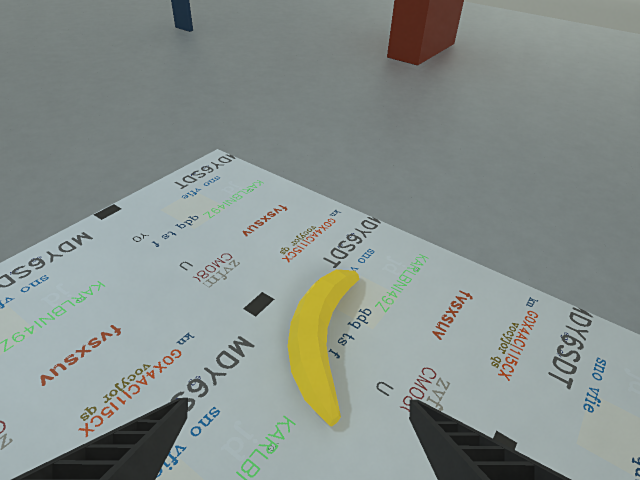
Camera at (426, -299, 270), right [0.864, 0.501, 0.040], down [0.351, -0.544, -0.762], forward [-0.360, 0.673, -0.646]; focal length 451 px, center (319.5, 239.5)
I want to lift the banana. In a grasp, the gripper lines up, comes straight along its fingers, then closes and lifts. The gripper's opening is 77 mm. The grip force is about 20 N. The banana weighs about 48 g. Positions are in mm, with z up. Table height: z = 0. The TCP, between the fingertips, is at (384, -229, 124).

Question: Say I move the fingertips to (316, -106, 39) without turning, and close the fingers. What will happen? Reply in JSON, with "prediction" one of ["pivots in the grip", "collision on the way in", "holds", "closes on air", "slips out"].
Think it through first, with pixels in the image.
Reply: Open fingertips: (254, 285) and (363, 287)
Their height above the table: 39 mm
Way in: clear.
Between the pads: nothing. They close 17 mm to the side of it.
Answer: {"prediction": "closes on air"}
